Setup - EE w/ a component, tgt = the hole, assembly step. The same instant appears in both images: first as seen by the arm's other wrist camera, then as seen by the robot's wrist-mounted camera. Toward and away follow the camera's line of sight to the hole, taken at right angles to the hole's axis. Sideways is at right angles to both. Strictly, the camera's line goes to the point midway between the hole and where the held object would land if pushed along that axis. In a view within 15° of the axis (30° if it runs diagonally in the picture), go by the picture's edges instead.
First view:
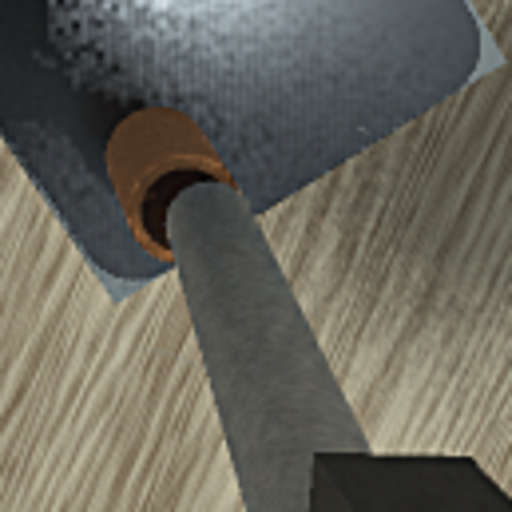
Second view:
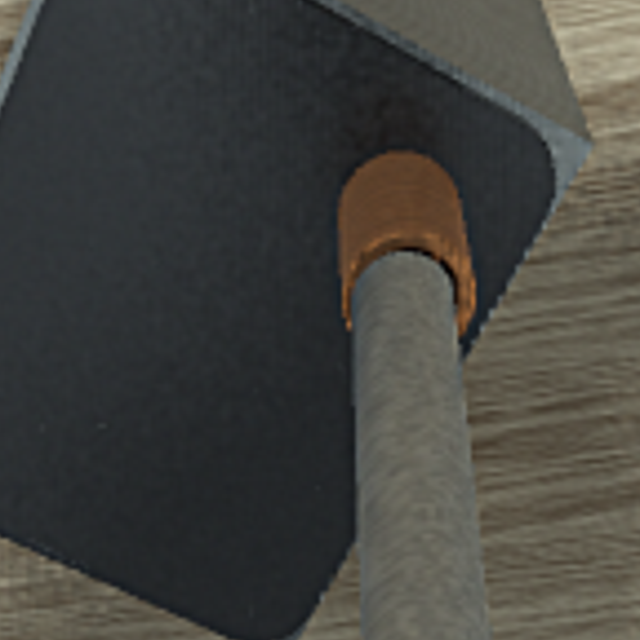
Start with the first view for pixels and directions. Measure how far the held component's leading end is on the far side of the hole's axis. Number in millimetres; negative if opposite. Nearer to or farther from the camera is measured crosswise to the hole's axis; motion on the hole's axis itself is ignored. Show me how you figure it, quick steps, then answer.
The first view: tip at (209, 223), hole at (185, 210)
The second view: tip at (402, 301), hole at (409, 299)
Let g be the gap along the axis, d the offset away from the first view's camera, and s the offset to the right in the first view
s ≈ 1.9 mm
In the first view it looks 2.9 mm out along the axis: 0.32 g + 0.95 d - 0.01 s = 2.9
In the second view it looks 0.1 mm out along the axis: 0.36 g - 0.7 d - 0.62 s = 0.1
Solving: g = 5.8 mm, d = 1.1 mm
Final answer: 1.1
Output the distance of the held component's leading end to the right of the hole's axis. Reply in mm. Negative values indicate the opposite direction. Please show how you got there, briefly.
Tip at (209, 223), hole at (185, 210)
Gap along the axis ≈ 5.7 mm
Pushed straight in, it lands at (202, 210)
Its miss has a component of 15.2 px right
Scale that way ≈ 7.86 px/mm
Offset = 15.2 / 7.86 = 1.9 mm
Final answer: 1.9
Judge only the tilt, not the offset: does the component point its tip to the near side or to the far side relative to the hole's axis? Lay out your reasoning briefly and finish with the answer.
Tip at (209, 223)
50 mm back along its center line: (259, 353)
If it were straight, that would be at (292, 374)
The difference has a component of 33.7 px to the near side
At about 9.52 px/mm, that's 33.7 / 9.52 = 3.5 mm
Its tail end leans asin(3.5 / 50) = 4° that way, so its tip points to the far side
Final answer: far side
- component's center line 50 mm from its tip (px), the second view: (420, 556)
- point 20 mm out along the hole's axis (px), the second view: (417, 373)
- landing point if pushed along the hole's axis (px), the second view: (400, 281)
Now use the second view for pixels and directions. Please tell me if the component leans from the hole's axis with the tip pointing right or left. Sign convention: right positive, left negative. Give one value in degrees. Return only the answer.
1
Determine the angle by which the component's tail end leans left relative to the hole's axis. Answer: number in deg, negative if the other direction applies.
1
